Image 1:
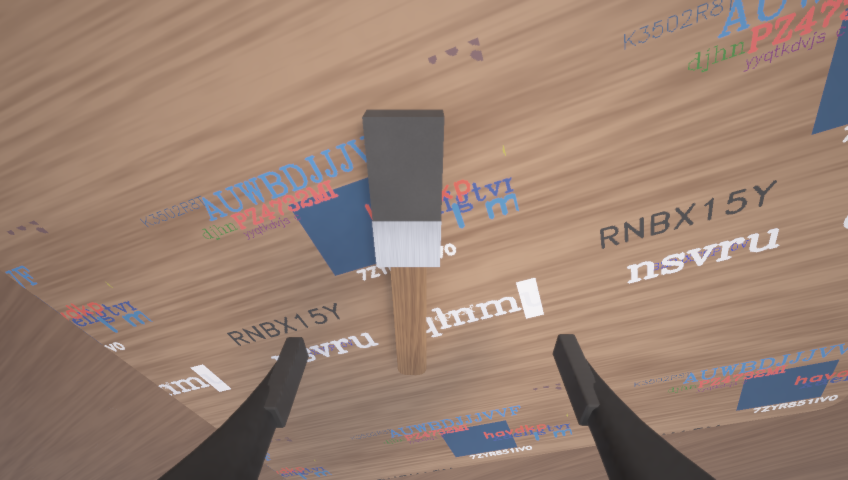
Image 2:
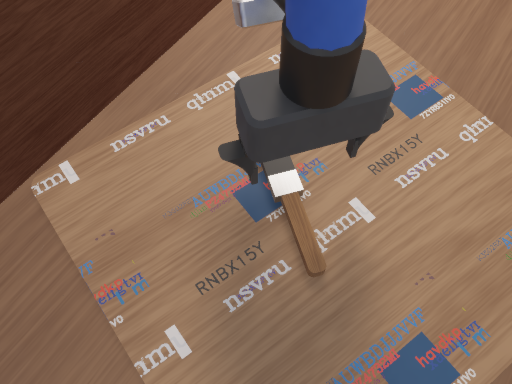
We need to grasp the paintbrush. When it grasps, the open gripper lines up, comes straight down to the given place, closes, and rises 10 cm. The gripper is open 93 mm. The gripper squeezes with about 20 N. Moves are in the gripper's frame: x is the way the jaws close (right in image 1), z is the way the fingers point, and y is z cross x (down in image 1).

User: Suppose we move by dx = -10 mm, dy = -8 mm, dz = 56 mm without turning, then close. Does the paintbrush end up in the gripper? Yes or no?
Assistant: Yes

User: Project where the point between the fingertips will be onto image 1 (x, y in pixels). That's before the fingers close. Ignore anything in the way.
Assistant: [408, 242]

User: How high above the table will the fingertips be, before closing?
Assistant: 4 mm
